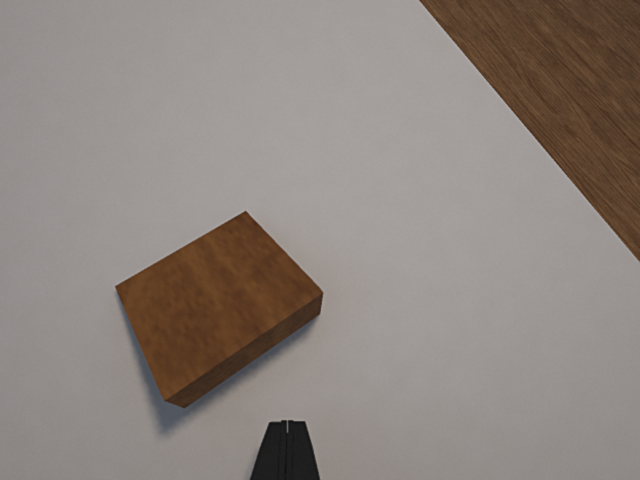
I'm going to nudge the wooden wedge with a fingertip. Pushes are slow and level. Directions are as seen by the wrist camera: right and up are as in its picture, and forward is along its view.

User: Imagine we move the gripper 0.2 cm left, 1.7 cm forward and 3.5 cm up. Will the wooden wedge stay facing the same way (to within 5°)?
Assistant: No
